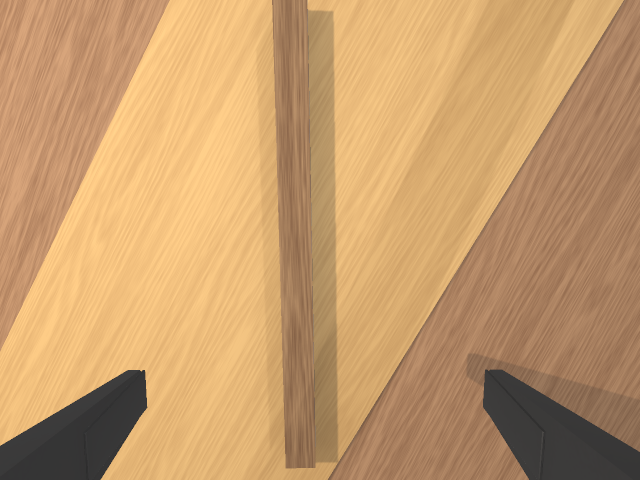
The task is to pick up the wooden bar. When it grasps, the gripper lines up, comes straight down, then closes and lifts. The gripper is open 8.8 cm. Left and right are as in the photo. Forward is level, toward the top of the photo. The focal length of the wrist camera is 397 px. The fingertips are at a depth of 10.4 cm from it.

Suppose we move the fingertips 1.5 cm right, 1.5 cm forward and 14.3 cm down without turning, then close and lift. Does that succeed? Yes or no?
Yes

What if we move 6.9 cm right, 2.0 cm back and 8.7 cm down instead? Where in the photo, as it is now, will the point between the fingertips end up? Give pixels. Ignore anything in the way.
(457, 336)

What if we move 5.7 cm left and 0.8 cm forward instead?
(95, 359)

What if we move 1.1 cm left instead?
(274, 388)

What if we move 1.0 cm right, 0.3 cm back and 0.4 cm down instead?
(351, 392)
